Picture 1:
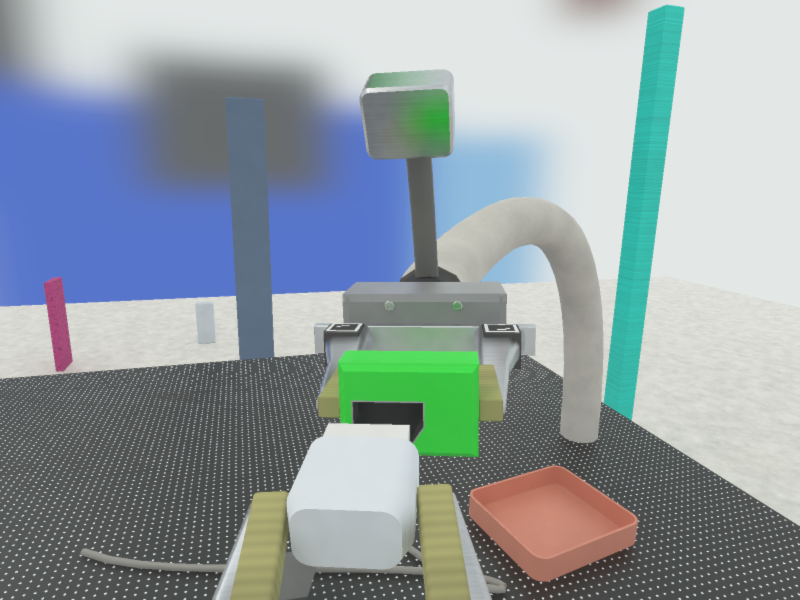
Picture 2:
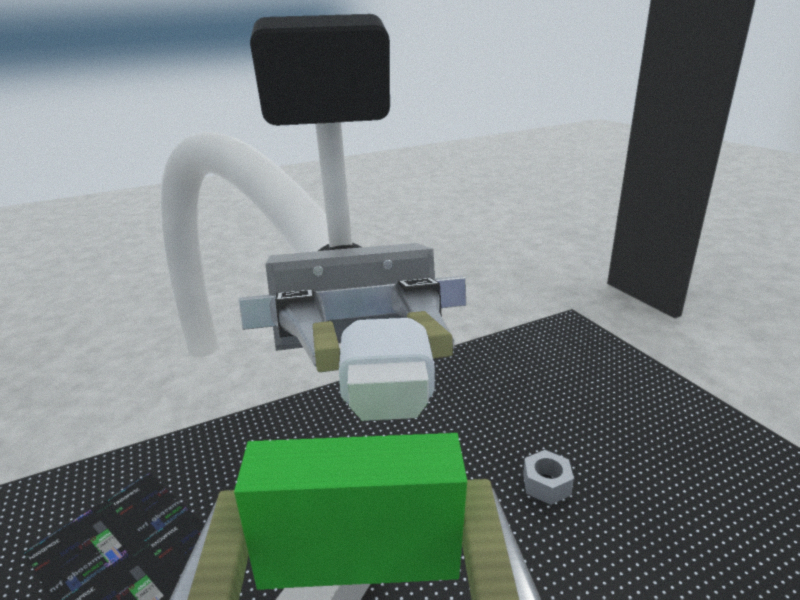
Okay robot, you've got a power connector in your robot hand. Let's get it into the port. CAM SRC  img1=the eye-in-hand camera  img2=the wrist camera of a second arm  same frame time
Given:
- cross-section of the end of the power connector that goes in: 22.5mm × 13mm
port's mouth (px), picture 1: (388, 422)
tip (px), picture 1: (369, 444)
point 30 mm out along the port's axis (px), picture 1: (375, 467)
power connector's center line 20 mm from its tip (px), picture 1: (358, 489)
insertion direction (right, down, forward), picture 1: [0.10, -0.19, 0.98]
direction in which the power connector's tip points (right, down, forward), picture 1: [0.08, -0.28, 0.96]
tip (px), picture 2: (388, 401)
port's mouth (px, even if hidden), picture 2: (384, 488)
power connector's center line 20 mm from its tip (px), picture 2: (386, 363)
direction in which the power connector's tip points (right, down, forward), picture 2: [0.06, 0.42, -0.91]
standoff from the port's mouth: 26 mm
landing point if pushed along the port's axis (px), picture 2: (392, 474)
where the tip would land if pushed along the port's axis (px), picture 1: (381, 407)

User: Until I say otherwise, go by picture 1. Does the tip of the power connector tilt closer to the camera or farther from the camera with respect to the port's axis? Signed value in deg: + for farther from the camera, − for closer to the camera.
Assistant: -4.7

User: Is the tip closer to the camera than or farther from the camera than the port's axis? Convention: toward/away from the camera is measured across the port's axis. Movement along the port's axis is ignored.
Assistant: closer

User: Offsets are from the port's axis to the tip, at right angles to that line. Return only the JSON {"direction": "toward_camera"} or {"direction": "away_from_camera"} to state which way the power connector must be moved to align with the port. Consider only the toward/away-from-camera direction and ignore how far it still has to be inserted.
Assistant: {"direction": "away_from_camera"}

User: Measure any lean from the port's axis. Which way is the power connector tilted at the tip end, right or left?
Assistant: Left

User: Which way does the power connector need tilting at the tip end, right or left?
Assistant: Right
